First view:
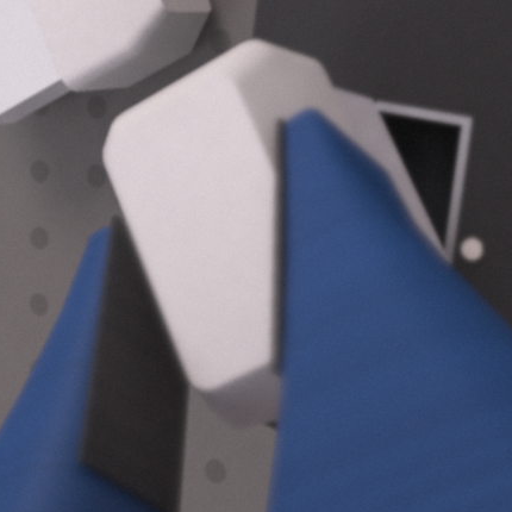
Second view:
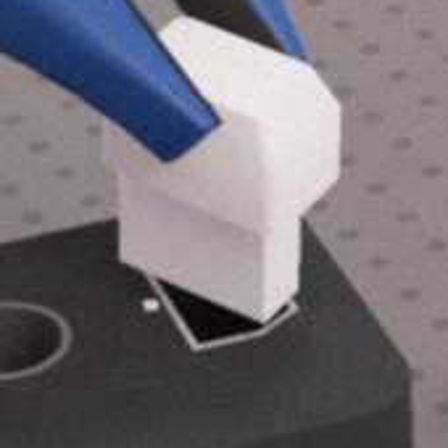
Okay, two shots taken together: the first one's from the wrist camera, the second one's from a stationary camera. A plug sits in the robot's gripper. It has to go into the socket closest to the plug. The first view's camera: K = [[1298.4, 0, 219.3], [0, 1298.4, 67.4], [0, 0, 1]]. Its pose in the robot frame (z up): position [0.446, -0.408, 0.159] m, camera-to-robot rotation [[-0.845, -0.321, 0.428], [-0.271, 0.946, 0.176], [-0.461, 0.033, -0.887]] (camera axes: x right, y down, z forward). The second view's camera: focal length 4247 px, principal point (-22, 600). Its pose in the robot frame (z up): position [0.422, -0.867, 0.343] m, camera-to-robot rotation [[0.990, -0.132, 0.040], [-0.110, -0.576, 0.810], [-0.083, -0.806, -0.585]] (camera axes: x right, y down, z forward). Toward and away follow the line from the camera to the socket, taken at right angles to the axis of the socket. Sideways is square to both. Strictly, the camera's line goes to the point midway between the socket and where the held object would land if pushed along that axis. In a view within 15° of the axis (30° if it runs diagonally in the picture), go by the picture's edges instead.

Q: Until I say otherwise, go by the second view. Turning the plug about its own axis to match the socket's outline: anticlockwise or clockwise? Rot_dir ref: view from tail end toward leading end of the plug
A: Clockwise
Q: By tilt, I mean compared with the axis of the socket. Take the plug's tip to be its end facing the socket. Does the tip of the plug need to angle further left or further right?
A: Further right
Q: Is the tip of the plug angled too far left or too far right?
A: Too far left
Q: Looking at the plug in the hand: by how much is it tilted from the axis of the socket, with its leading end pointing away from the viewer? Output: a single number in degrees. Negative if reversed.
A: 9
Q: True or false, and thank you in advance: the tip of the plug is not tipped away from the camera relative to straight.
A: False
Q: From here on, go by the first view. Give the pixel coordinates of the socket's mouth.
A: (378, 227)
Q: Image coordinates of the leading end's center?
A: (362, 235)
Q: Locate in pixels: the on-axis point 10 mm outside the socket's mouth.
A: (341, 242)
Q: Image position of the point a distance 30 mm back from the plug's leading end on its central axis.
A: (234, 231)
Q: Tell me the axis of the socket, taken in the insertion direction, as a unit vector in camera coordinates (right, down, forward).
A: [0.46, -0.03, 0.89]
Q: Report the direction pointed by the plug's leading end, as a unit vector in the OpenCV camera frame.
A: [0.44, 0.12, 0.89]
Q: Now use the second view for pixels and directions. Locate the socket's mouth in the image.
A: (220, 290)
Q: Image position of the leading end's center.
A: (219, 264)
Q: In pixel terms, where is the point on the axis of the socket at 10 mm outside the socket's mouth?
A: (216, 228)
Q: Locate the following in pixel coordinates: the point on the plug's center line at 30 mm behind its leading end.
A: (221, 90)
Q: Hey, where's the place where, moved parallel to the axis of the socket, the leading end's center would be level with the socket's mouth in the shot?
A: (221, 289)
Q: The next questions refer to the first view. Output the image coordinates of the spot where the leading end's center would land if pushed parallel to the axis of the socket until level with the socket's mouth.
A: (376, 229)
